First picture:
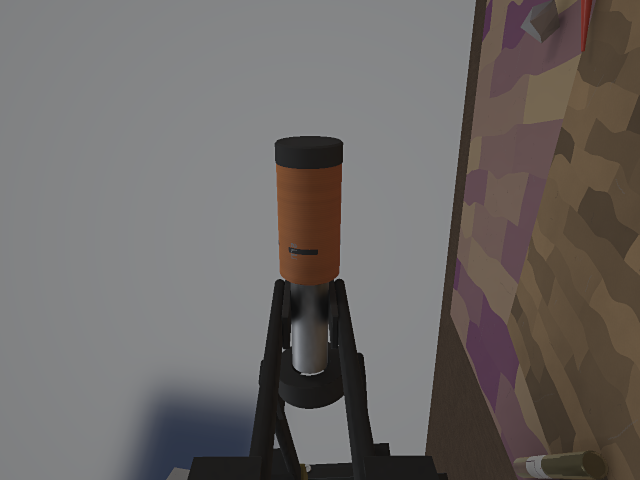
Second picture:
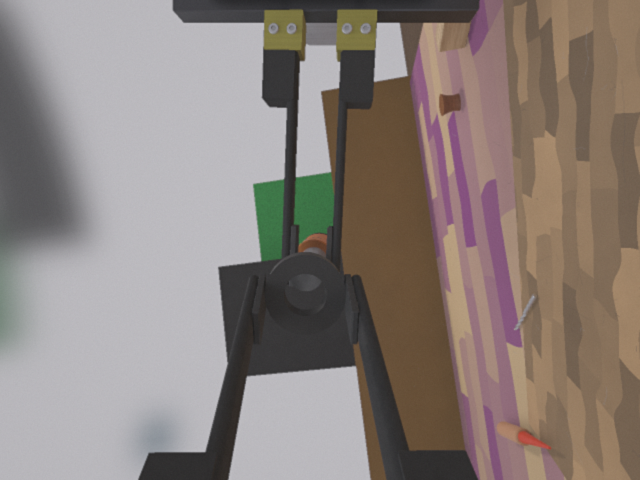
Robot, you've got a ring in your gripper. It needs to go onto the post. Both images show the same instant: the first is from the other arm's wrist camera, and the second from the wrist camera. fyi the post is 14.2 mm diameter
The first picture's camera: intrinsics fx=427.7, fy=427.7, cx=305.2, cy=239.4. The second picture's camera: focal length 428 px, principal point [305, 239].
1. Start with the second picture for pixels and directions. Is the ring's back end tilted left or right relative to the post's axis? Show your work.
Leading end at [305, 289]
10 mm back along its center line: [305, 295]
If it were straight, that would be at [302, 295]
The difference has a component of 2.7 px right
At about 2.61 px/mm, that's 2.7 / 2.61 = 1.0 mm
Its back end leans asin(1.0 / 10) = 6° that way, so its leading end points left
Final answer: right

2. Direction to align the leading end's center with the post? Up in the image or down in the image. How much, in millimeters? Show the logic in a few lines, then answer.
Leading end at [305, 289], post at [305, 274]
Gap along the axis ≈ 4.4 mm
Pushed straight on, it lands at [306, 287]
Its miss has a component of 13.2 px down in the image
Scale that way ≈ 2.38 px/mm
Offset = 13.2 / 2.38 = 5.5 mm
Final answer: up, 5.5 mm
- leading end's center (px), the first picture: [310, 362]
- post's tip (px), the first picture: [310, 362]
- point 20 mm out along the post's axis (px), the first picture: [310, 401]
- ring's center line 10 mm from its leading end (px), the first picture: [313, 381]
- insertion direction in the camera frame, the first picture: [-0.01, -0.93, -0.37]
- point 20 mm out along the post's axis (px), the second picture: [300, 283]
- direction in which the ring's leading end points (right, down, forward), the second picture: [-0.01, -0.09, 1.00]
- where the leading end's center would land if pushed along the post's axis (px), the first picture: [310, 353]

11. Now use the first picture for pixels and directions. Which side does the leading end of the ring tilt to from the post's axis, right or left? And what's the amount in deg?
left, 6 degrees

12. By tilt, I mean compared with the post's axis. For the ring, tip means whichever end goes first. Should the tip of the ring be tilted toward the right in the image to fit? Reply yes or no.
yes

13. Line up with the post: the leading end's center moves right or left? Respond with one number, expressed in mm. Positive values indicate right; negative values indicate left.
-0.3
